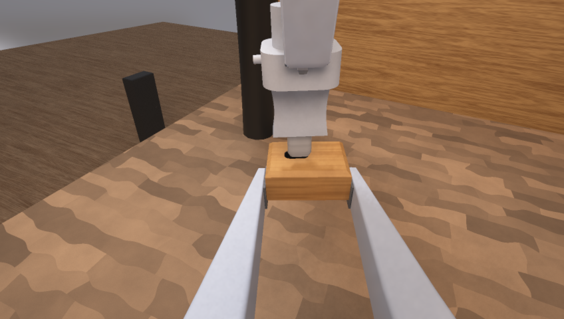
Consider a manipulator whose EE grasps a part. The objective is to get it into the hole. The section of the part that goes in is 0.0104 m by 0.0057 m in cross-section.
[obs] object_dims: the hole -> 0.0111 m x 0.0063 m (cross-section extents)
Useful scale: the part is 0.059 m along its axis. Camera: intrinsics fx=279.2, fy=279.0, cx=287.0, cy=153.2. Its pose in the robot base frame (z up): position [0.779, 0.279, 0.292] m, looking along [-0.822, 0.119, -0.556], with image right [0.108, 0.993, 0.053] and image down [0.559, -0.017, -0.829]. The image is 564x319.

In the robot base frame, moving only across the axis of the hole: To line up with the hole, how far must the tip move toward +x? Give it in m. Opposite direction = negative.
-0.0071
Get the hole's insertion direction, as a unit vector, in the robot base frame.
[-0.01, 0.07, -1.00]
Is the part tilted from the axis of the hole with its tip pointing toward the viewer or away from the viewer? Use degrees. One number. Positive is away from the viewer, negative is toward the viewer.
0.0
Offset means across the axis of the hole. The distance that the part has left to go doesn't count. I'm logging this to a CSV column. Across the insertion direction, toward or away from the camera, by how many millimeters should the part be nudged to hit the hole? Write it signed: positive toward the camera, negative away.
-7.0
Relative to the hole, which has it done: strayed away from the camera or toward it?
toward
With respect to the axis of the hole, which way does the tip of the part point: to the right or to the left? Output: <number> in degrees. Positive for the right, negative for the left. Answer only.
0.0
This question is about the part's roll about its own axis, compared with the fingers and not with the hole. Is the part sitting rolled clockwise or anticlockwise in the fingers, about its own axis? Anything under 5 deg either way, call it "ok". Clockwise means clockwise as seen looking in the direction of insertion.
ok
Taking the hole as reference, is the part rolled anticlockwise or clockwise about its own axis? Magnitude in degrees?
2.8 deg anticlockwise
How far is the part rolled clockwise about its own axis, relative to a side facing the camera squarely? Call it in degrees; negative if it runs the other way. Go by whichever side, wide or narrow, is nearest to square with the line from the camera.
-4.3
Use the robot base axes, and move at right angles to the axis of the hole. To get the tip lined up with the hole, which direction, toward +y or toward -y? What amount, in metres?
0.0005 m -y
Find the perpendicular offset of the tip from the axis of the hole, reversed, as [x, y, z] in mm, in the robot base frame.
[-7.1, -0.5, 0.0]
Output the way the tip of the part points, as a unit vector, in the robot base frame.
[-0.01, 0.07, -1.00]
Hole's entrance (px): [296, 154]
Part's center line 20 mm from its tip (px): [299, 113]
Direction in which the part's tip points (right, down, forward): [0.02, 0.82, 0.57]
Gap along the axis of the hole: 0.0054 m
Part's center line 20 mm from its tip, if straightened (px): [299, 113]
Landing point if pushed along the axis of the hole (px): [299, 163]
